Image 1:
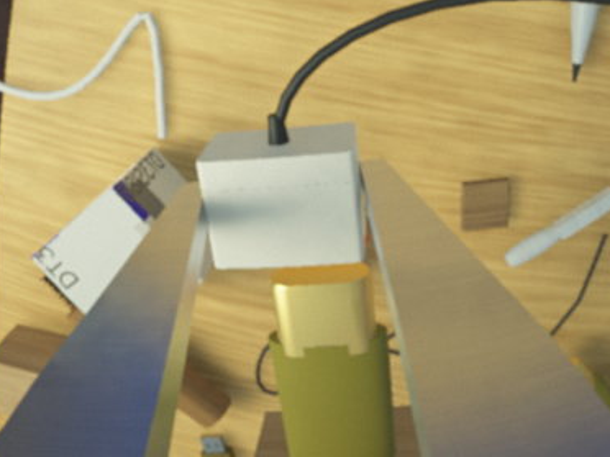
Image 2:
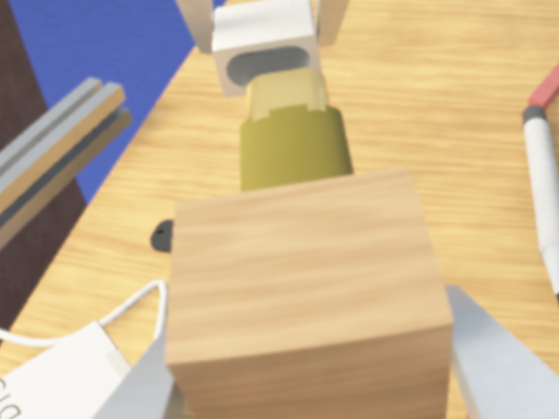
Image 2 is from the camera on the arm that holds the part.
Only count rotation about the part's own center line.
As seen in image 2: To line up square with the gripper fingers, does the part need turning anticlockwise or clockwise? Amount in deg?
0°
